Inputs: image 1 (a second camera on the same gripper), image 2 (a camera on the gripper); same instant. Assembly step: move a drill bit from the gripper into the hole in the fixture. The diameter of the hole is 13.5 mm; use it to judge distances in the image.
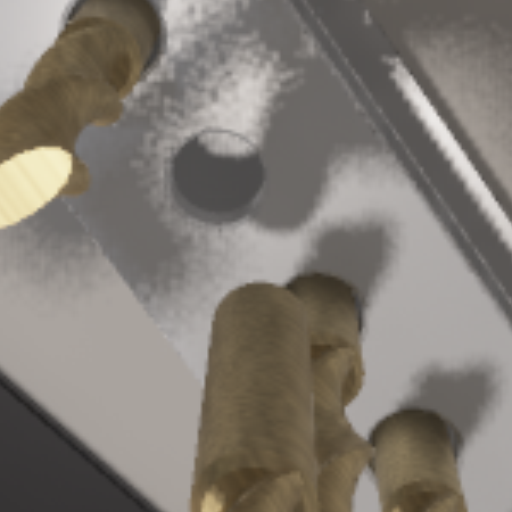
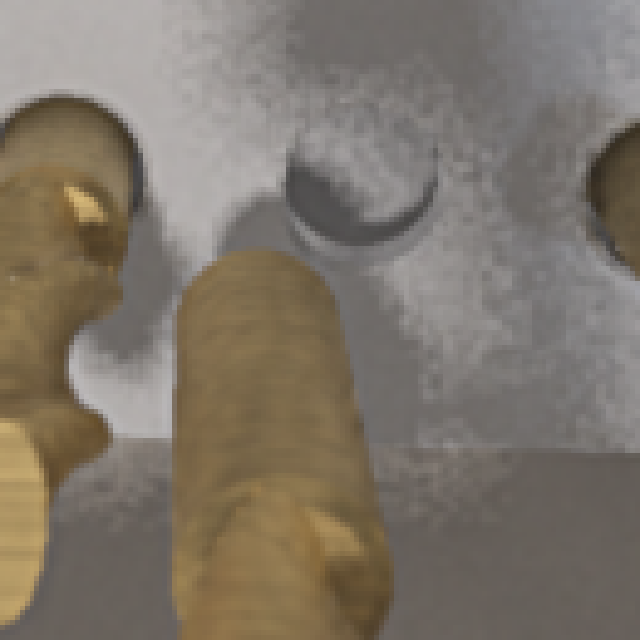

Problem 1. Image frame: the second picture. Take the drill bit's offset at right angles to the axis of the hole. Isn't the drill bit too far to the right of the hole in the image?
No
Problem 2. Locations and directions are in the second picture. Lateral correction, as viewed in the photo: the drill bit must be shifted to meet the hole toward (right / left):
Right
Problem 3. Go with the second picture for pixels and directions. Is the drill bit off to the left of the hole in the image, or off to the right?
It's off to the left.
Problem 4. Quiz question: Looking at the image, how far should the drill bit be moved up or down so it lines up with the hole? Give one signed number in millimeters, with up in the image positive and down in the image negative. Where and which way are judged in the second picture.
+0.8 mm
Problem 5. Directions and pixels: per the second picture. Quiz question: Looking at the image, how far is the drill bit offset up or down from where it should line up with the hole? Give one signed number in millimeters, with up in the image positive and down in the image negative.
-0.8 mm
